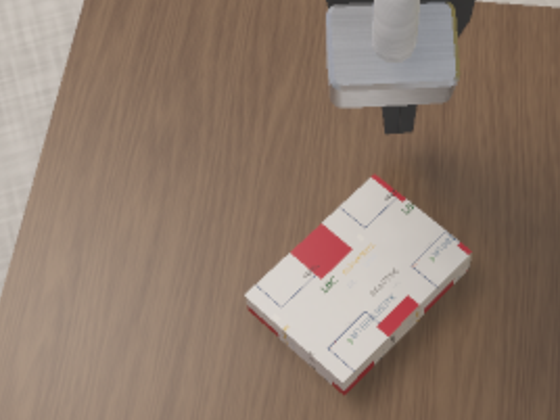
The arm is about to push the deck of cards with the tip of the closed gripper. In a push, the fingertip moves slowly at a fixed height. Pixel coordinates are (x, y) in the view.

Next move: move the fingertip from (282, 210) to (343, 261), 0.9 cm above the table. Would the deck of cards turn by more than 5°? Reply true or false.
false
